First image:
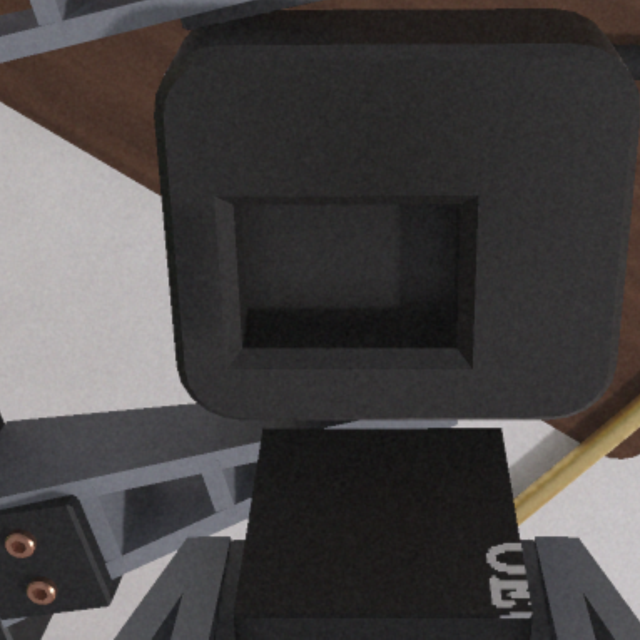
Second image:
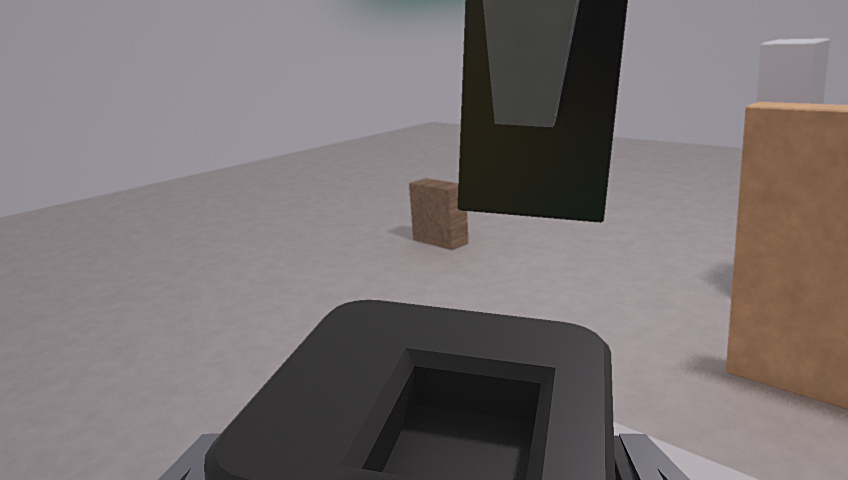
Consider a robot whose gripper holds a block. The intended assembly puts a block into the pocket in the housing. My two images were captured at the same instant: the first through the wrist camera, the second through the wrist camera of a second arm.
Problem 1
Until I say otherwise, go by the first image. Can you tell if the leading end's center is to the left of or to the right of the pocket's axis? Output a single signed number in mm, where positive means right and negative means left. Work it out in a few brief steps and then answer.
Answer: Leading end at (382,493), pocket at (347,285)
Gap along the axis ≈ 28.2 mm
Pushed straight in, it lands at (381,341)
Its miss has a component of 35.4 px right
Scale that way ≈ 8.76 px/mm
Offset = 35.4 / 8.76 = 4.0 mm
Answer: 4.0
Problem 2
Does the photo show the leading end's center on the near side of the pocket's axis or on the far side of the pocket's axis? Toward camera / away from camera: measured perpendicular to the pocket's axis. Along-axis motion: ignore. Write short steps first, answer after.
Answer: The first image: leading end at (382,493), pocket at (347,285)
The second image: leading end at (537,191), pocket at (461,410)
Let g be the gap along the axis, d the offset away from the first image's camera, and s the offset to the right in the first image
s ≈ 4.0 mm
In the first image it looks 19.2 mm out along the axis: 0.46 g + 0.89 d - 0.03 s = 19.2
In the second image it looks 25.3 mm out along the axis: 0.85 g - 0.1 d + 0.53 s = 25.3
Solving: g = 28.1 mm, d = 7.2 mm
Answer: Far side
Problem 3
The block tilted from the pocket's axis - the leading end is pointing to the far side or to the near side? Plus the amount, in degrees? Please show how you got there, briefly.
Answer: Leading end at (382,493)
10 mm back along its center line: (382,565)
If it were straight, that would be at (382,565)
The difference has a component of 0.0 px to the far side
At about 9.17 px/mm, that's 0.0 / 9.17 = 0.0 mm
Its rear end leans asin(0.0 / 10) = 0° that way
Answer: 0 degrees
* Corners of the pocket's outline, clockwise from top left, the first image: (231,211), (461,210), (457,355), (240,356)
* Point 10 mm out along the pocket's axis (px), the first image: (345,329)
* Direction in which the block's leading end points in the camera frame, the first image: [0.01, -0.42, 0.91]
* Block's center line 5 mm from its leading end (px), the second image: (540,148)
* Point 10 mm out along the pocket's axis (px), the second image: (464,339)
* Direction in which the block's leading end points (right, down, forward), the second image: [-0.02, 0.95, 0.32]
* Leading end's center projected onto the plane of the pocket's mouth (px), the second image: (521,402)
